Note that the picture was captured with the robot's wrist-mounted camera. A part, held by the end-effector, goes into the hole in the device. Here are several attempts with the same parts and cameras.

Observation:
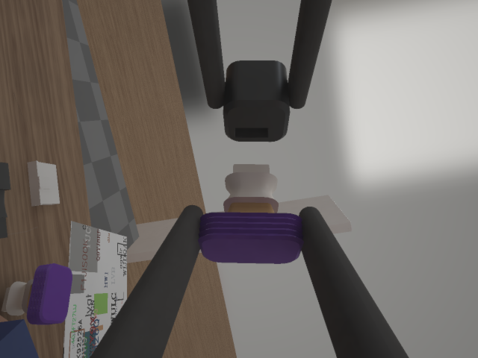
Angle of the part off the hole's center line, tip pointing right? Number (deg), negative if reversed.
0
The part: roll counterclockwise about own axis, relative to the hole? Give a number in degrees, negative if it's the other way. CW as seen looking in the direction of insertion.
0
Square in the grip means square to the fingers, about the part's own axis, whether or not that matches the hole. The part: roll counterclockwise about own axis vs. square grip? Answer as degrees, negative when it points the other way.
0
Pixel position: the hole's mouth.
[251, 132]
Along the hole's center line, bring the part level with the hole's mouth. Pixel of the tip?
[251, 132]

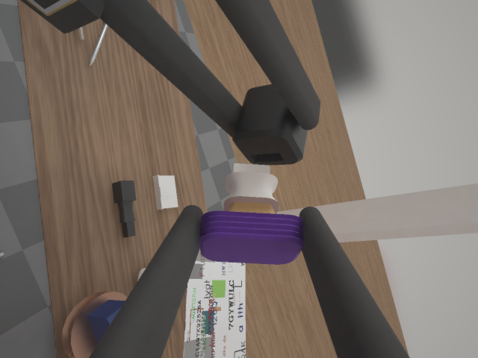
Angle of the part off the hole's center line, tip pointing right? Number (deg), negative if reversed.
-12
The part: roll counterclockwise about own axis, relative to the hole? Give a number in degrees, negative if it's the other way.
-31
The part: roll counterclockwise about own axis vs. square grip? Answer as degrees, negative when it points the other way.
-5
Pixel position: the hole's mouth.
[266, 158]
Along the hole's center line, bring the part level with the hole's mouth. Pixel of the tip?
[257, 145]

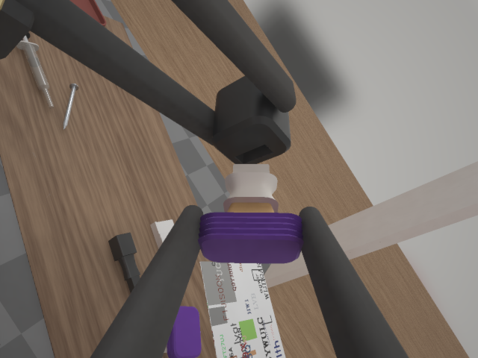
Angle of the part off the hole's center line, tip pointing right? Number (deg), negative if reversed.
0
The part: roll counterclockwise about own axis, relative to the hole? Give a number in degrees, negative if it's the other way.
-33
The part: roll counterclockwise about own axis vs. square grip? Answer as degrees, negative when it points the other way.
1
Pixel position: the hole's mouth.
[253, 155]
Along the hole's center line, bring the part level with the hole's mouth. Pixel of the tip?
[251, 157]

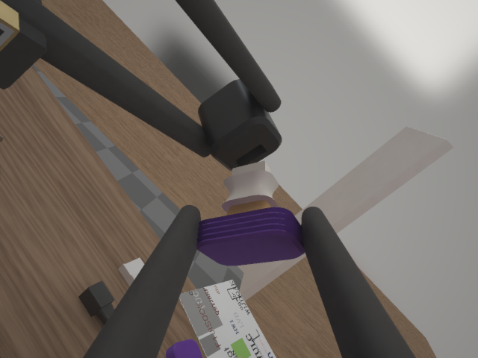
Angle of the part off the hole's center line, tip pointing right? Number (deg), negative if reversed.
18
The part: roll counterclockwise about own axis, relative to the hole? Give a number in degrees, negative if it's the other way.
-6
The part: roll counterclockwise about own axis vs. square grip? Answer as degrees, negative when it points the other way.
23
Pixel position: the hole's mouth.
[250, 157]
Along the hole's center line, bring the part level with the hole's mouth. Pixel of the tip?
[244, 153]

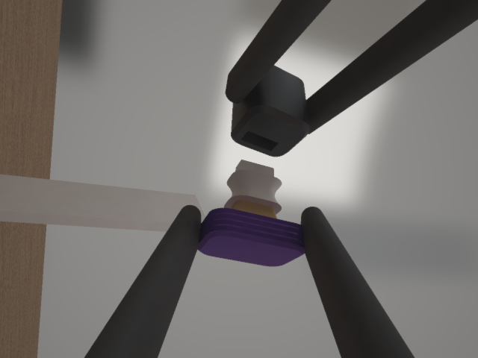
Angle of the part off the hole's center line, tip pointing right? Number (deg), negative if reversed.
3
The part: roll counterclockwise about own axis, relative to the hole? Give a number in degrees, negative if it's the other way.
9
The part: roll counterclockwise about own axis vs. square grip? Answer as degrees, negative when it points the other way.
-21
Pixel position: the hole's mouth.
[259, 141]
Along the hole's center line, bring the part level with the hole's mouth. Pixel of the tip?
[255, 146]

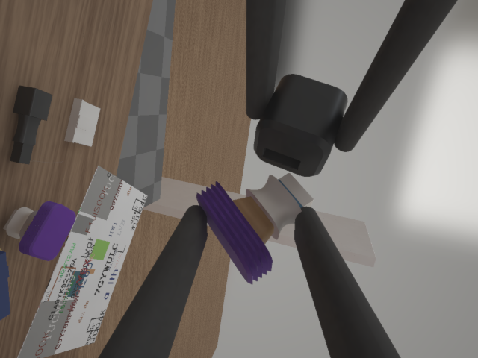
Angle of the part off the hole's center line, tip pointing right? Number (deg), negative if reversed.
33
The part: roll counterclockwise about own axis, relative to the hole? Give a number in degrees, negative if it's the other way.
5
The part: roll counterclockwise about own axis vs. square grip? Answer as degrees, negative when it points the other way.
3
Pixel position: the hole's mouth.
[280, 159]
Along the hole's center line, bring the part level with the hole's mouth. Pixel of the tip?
[305, 176]

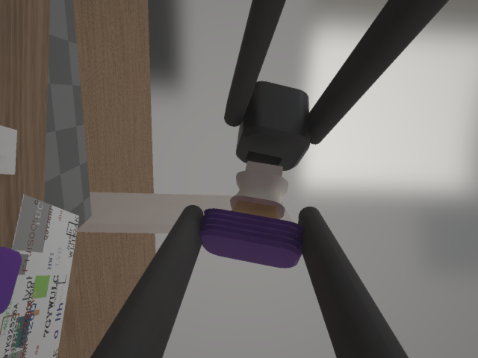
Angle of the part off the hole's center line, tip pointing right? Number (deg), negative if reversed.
6
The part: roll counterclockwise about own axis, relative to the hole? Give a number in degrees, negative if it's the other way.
13
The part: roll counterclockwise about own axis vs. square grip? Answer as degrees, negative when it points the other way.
0
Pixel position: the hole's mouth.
[263, 158]
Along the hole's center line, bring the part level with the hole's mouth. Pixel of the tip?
[266, 153]
